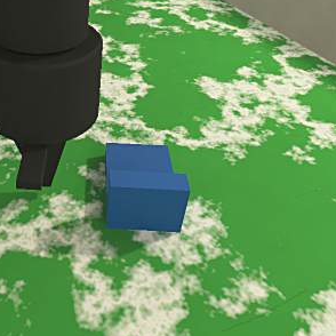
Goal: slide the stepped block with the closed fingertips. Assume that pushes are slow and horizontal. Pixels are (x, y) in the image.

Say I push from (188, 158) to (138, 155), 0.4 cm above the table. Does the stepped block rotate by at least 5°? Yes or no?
Yes
